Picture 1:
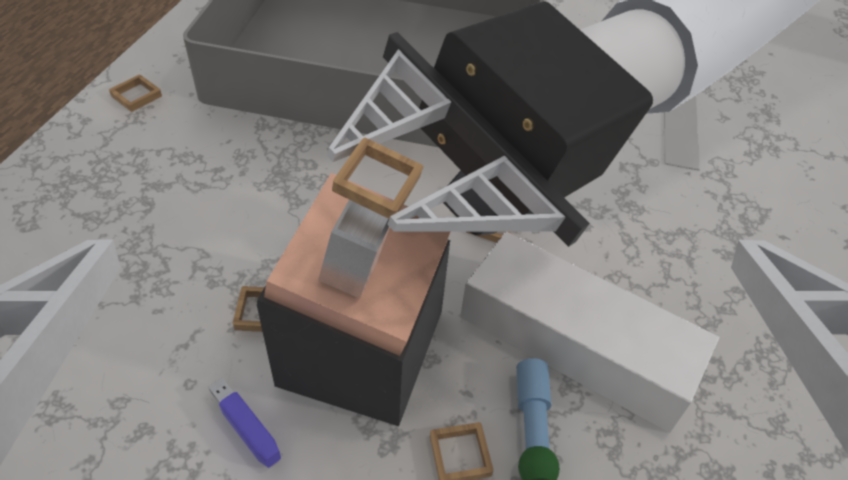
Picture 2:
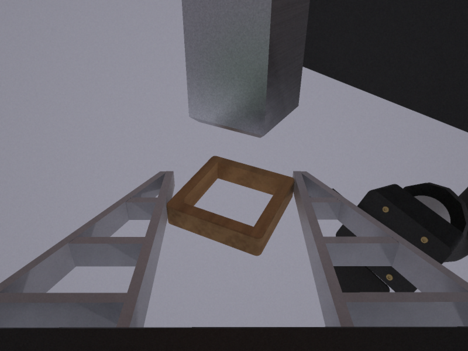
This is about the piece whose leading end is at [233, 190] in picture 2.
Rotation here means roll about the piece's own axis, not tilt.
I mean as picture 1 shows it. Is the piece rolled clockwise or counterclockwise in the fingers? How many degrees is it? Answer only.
26° counterclockwise
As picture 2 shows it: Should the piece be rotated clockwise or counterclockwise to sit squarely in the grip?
Counterclockwise
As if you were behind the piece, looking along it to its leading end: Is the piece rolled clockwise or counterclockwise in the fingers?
Counterclockwise
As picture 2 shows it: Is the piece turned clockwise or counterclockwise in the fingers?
Clockwise
